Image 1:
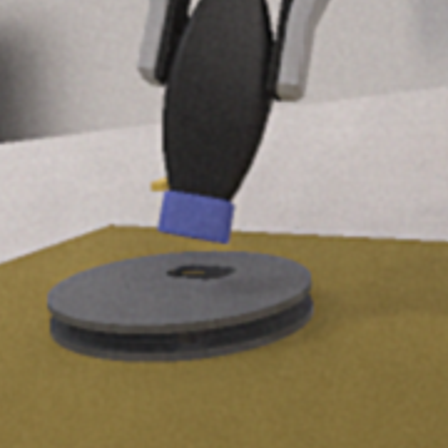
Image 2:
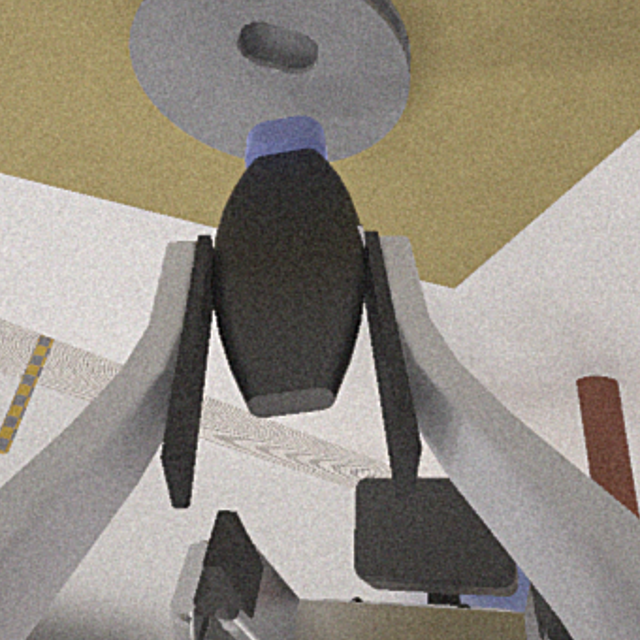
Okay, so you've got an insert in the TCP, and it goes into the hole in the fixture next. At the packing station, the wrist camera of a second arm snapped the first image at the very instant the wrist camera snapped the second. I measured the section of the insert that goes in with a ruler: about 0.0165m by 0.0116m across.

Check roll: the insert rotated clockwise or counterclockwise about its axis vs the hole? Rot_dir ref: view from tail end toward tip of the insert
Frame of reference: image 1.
counterclockwise

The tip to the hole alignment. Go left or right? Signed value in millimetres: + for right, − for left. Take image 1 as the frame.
+1.3

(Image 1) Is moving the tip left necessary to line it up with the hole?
no

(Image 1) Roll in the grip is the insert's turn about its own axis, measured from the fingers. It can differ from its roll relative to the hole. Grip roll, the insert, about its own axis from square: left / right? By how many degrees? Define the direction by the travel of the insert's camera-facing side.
right, 10°

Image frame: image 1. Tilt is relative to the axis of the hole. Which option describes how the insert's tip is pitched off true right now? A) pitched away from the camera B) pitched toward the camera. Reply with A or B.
B

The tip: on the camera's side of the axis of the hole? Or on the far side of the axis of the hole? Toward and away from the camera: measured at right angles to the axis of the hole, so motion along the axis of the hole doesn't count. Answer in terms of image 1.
camera's side
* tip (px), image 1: (192, 237)
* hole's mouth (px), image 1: (201, 271)
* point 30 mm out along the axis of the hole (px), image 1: (191, 149)
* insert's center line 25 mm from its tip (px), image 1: (212, 130)
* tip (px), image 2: (286, 140)
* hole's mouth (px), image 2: (277, 49)
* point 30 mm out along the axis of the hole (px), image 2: (249, 165)
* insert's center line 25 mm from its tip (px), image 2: (287, 215)
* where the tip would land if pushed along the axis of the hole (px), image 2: (294, 99)
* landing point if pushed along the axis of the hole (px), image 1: (197, 288)

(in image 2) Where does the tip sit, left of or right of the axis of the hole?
right

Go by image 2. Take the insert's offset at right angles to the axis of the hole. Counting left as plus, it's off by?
-6.0 mm
